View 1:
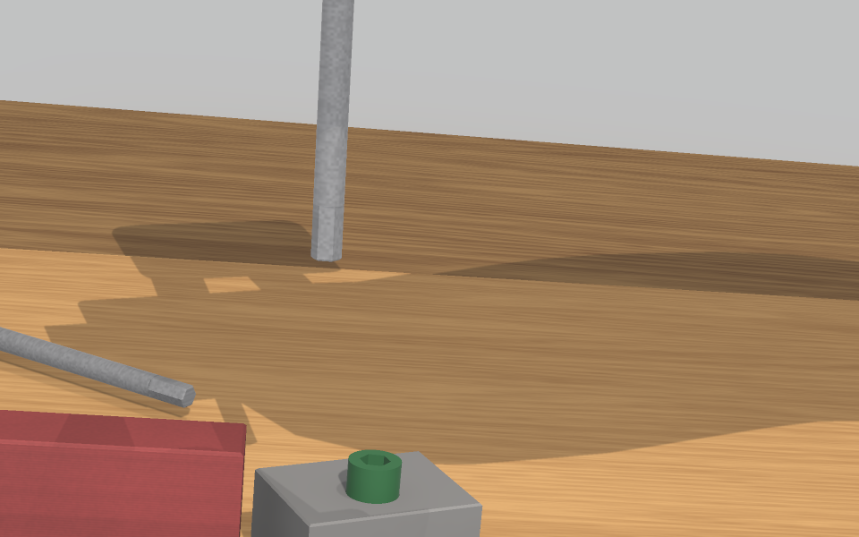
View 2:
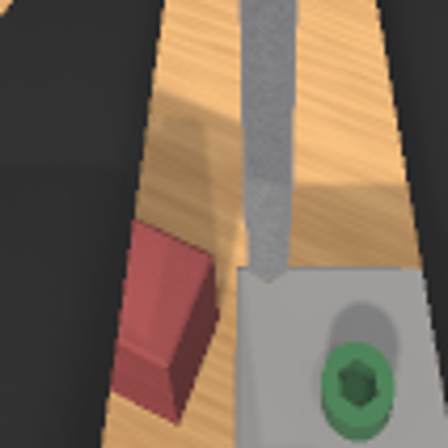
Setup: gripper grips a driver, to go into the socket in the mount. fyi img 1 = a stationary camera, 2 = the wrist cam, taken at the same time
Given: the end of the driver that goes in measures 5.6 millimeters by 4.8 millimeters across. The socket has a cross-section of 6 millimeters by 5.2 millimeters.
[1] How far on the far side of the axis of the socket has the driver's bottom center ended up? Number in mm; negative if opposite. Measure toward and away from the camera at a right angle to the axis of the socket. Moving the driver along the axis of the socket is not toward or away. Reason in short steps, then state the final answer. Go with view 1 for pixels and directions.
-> View 1: bottom at (326, 259), socket at (375, 460)
View 2: bottom at (267, 260), socket at (358, 383)
Let g be the gap along the axis, d the offset away from view 1's camera, and s the offset to the right in view 1
s ≈ -11.8 mm
In view 1 it looks 35.1 mm out along the axis: 0.93 g + 0.38 d + 0.01 s = 35.1
In view 2 it looks 9.9 mm out along the axis: 0.26 g + 0.94 d - 0.23 s = 9.9
Solving: g = 39.2 mm, d = -3.2 mm
Answer: -3.2
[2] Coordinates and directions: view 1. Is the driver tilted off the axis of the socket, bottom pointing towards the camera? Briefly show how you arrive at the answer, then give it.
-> Bottom at (326, 259)
30 mm back along its center line: (334, 92)
If it were straight, that would be at (337, 94)
The difference has a component of 2.5 px away from the camera
At about 1.05 px/mm, that's 2.5 / 1.05 = 2.4 mm
Its top leans asin(2.4 / 30) = 5° that way, so its bottom points towards the camera
Answer: yes
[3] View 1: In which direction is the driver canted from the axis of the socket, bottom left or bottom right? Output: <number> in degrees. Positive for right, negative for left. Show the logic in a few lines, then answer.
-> Bottom at (326, 259)
30 mm back along its center line: (334, 92)
If it were straight, that would be at (337, 94)
The difference has a component of 4.3 px left
At about 5.7 px/mm, that's 4.3 / 5.7 = 0.8 mm
Its top leans asin(0.8 / 30) = 2° that way, so its bottom points right
Answer: 2
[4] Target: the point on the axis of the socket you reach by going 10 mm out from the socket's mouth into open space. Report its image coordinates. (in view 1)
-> (379, 410)
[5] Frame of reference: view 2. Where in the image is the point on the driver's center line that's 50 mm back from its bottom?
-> (268, 22)
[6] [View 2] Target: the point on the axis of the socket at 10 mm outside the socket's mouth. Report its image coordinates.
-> (360, 359)
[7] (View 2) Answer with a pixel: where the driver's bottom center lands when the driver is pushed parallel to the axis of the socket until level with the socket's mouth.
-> (270, 365)
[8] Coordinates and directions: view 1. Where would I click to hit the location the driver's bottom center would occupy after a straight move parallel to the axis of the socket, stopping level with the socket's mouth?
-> (311, 462)
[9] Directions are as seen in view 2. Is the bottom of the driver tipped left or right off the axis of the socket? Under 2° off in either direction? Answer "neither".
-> neither
